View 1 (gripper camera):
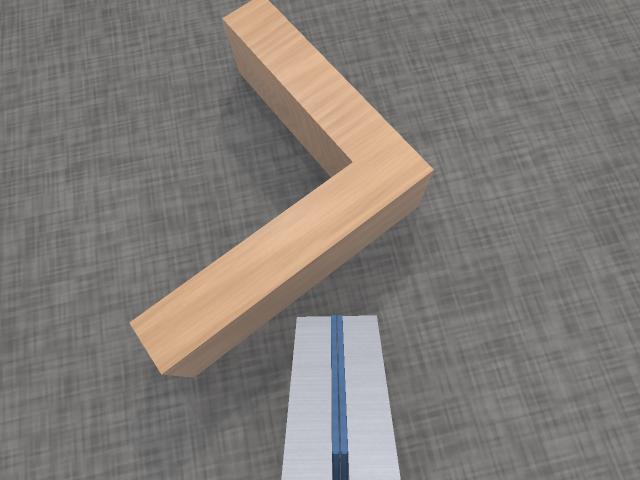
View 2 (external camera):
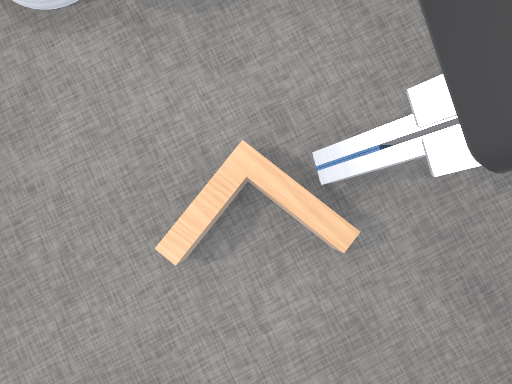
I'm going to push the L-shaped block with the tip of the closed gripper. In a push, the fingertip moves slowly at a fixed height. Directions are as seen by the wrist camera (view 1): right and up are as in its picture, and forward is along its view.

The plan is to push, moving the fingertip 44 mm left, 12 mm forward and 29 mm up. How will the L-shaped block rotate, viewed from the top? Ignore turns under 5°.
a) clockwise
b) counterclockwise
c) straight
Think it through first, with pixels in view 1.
The push goes from [337, 347] to [179, 235].
In view 1, it goes mostly left.
The center of mass is at [299, 183].
The push's line passes below the center of mass.
Pushing left, below the center of mass, turns it clockwise.
Answer: a
